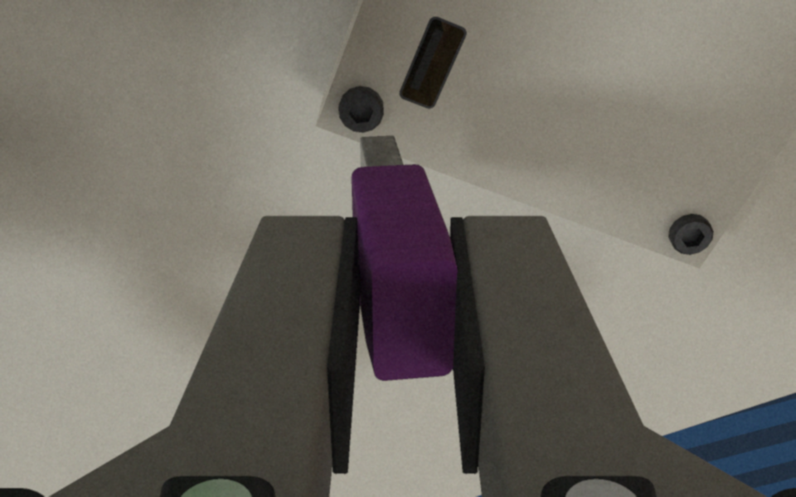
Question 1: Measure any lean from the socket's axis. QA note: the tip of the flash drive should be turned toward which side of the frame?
Right

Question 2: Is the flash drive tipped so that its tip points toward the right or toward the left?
Its tip points toward the left.

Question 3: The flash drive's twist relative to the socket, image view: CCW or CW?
CCW

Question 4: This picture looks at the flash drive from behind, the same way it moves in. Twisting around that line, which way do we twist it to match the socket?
Clockwise.

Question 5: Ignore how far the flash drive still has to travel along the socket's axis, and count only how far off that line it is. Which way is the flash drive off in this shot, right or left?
It's off to the left.

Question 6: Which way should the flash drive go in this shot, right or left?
It should go right.

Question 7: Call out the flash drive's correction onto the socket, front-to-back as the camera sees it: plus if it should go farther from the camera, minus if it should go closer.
-9 mm

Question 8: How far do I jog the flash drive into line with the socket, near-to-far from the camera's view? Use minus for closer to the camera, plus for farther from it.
-9 mm
